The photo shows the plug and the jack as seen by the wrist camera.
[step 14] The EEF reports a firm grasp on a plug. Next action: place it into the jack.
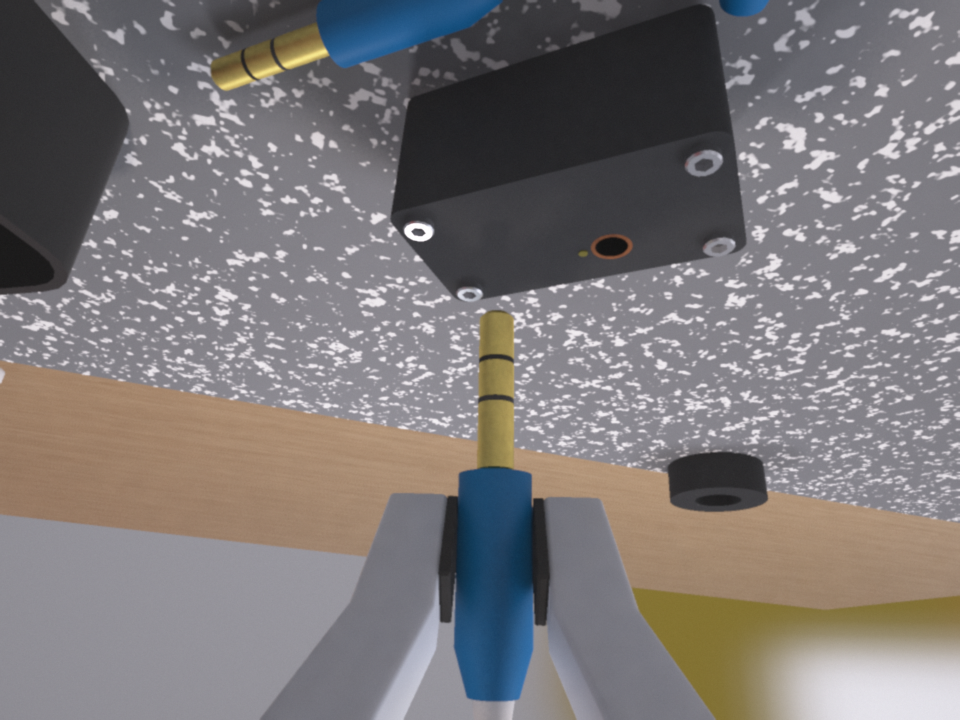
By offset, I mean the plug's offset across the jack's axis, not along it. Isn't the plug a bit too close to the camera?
Yes
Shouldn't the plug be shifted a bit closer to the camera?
No
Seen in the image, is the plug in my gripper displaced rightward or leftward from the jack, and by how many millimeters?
Leftward, 22.9 mm
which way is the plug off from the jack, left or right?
left
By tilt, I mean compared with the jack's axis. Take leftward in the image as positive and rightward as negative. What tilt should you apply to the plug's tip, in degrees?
-2°
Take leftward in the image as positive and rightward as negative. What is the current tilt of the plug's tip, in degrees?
2°
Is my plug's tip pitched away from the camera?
No.
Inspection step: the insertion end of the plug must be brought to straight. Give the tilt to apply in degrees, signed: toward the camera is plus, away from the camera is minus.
-7°
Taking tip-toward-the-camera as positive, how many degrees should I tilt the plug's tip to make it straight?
-7 degrees
